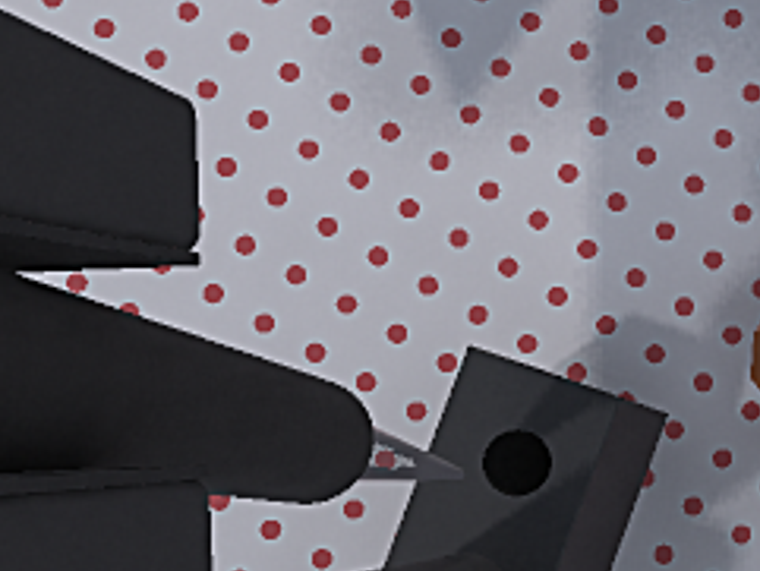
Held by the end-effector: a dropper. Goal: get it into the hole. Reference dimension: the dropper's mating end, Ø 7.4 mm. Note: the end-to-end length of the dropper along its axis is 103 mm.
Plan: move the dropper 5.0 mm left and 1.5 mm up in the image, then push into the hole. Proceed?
No. That move goes the wrong way. Swing the dropper's back end 4° down in the image, pivoting on its tip. Move the dropper 5.0 mm right and 1.5 mm up in the image. Then guide it straight in.
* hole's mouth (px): [517, 462]
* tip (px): [458, 473]
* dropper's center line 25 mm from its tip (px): [388, 458]
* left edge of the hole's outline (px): [482, 462]
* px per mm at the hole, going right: 7.8
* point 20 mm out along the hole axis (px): [474, 461]
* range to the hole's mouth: 18.6 cm

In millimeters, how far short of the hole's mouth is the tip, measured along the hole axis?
Can't tell exactly when looking along the axis: probably 0 to 15 mm. A look from the side would settle it.
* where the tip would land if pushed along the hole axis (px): [477, 474]
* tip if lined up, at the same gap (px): [499, 462]
